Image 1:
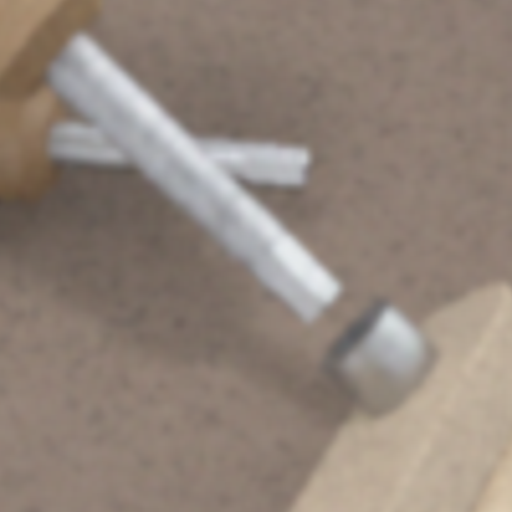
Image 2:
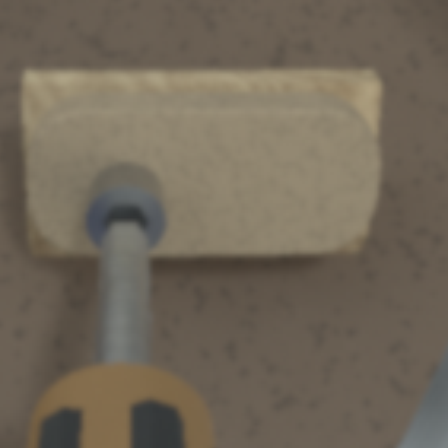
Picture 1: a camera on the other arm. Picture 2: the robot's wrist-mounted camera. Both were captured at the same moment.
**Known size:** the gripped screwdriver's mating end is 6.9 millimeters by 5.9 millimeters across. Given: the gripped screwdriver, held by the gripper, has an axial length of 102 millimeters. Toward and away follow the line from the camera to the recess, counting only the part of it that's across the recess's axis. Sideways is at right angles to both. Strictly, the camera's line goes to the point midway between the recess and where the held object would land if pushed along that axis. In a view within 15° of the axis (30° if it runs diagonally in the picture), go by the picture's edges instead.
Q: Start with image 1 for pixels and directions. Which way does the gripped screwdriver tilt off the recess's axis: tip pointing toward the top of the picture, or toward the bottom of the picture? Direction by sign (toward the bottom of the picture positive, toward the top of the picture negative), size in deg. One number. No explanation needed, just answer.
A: 0

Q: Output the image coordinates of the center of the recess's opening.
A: [352, 336]

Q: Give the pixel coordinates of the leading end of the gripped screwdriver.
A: [322, 306]

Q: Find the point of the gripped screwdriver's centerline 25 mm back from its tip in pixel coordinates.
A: [175, 163]

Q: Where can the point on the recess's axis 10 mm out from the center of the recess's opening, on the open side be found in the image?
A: [296, 281]

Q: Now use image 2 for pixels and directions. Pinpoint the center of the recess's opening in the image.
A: [125, 222]

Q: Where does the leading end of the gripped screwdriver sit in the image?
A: [124, 239]

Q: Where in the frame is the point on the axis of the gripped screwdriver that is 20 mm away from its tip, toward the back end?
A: [123, 310]

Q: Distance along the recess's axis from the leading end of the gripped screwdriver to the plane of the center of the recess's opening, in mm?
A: 5 mm

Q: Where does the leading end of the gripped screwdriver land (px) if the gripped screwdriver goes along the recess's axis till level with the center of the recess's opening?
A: [125, 222]

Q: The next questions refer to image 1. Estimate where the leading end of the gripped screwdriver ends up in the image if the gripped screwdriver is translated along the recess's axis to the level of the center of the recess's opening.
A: [353, 335]
